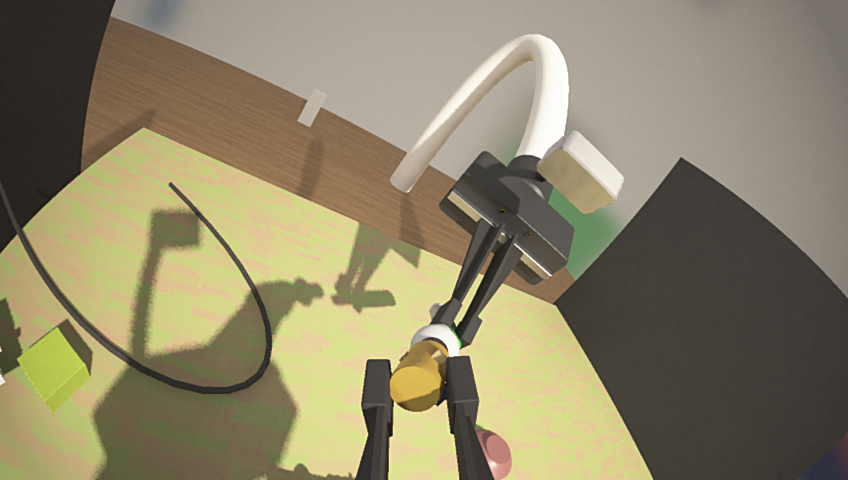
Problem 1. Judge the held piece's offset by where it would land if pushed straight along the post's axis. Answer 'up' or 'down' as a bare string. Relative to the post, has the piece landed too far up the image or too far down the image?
up
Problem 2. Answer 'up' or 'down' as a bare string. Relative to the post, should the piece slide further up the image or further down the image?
down
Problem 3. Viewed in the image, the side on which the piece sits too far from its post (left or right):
Left
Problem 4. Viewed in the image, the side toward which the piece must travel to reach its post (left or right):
Right
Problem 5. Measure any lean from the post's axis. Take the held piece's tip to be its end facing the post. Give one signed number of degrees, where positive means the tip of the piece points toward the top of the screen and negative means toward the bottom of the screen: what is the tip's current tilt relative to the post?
2
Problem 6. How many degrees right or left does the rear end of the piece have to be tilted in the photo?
11° right.
